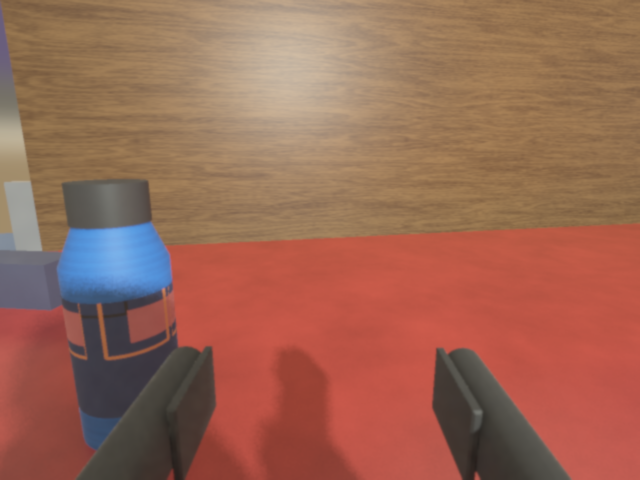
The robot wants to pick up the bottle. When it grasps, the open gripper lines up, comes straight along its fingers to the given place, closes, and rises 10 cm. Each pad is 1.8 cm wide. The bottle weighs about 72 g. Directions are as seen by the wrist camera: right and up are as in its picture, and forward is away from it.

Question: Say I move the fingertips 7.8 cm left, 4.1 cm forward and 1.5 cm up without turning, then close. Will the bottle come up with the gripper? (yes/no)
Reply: yes
